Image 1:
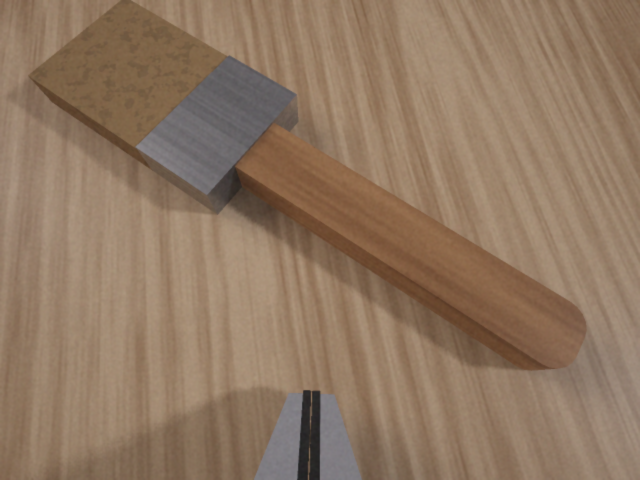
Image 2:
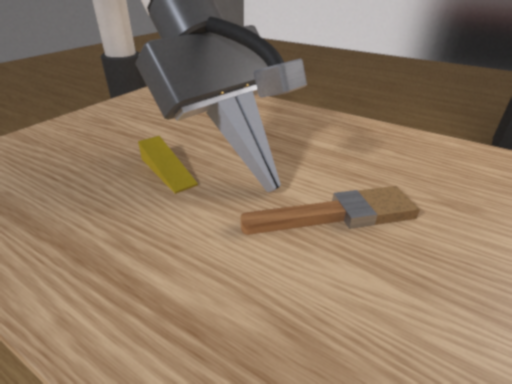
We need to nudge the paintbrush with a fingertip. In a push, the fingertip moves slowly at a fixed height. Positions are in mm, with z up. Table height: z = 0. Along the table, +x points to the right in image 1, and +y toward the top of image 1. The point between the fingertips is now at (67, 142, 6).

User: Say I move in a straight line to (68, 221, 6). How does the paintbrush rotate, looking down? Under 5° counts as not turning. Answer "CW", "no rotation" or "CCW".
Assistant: CCW
